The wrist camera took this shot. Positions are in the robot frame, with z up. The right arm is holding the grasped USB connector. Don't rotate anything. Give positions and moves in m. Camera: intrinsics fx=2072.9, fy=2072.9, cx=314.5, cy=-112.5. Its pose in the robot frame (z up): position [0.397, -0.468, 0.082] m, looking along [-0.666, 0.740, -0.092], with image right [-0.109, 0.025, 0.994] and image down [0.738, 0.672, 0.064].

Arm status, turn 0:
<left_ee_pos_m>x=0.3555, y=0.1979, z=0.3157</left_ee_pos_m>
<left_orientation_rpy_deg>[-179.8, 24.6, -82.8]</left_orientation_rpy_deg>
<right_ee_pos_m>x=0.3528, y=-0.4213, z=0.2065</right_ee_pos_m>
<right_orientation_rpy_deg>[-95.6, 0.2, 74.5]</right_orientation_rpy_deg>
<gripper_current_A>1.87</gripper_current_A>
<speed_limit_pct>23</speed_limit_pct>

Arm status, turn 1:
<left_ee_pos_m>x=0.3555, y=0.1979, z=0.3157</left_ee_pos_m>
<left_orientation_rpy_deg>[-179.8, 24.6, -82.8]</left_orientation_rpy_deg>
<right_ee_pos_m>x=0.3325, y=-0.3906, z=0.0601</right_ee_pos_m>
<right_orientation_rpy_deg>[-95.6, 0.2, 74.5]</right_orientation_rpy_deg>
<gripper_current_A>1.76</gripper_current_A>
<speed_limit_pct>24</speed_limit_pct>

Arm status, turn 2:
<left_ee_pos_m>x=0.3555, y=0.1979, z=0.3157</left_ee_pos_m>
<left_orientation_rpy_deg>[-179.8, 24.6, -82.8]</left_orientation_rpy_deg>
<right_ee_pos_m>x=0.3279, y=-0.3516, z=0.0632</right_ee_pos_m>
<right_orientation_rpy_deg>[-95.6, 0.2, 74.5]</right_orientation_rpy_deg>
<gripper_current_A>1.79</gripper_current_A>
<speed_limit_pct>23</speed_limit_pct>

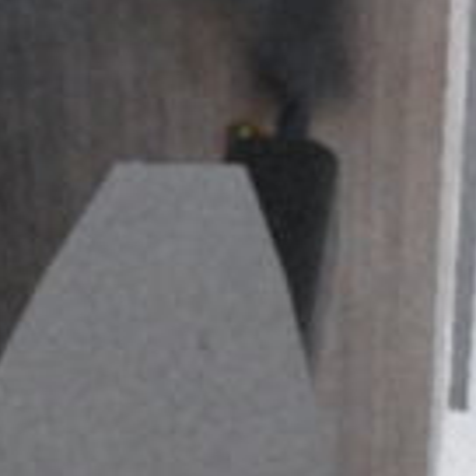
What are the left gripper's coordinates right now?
x=0.3555, y=0.1979, z=0.3157
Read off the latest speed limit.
23%
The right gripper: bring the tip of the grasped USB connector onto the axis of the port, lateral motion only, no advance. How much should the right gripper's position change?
x=0.0006, y=0.0020, z=-0.0038
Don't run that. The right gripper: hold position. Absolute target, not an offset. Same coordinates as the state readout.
x=0.3279, y=-0.3516, z=0.0632
